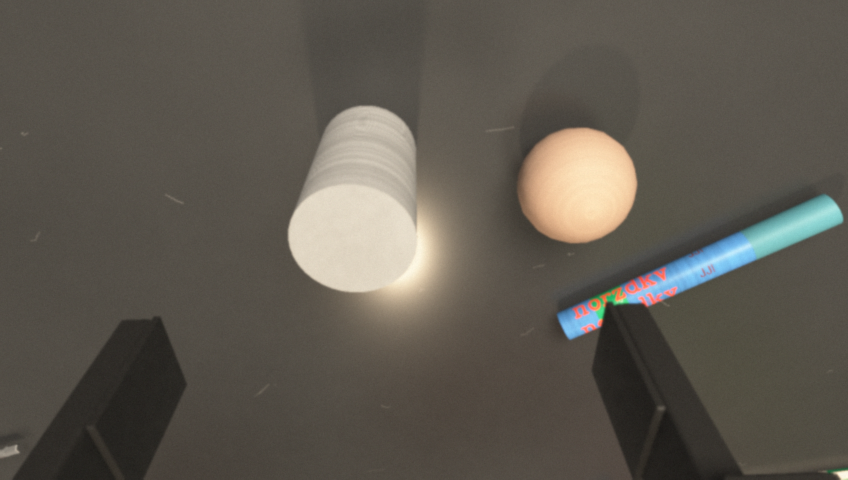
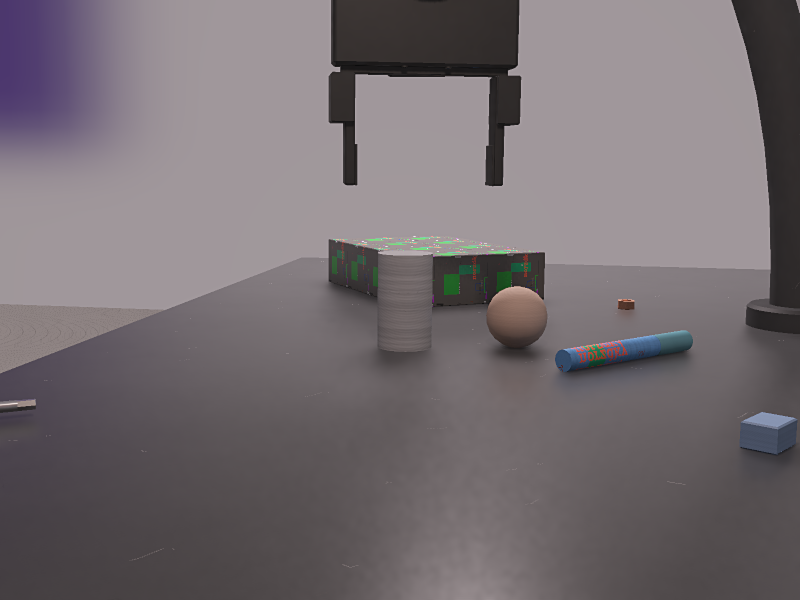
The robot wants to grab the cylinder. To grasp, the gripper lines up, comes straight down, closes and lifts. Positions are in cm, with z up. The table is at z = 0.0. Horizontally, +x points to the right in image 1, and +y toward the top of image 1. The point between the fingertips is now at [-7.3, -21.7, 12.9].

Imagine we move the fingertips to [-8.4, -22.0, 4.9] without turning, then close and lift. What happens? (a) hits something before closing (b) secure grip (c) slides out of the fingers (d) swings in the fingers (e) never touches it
b

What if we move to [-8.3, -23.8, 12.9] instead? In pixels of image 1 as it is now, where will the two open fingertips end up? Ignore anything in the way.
[159, 409] and [547, 396]

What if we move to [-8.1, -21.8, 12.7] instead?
[148, 351] and [563, 337]

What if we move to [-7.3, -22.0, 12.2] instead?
[189, 341] and [587, 328]

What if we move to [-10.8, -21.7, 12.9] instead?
[35, 353] and [460, 339]

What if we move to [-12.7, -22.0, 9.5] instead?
[43, 282] and [388, 270]

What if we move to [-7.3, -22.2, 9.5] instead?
[220, 283] and [561, 272]

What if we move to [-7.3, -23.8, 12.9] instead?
[195, 408] and [583, 395]

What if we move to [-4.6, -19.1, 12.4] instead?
[270, 254] and [724, 239]
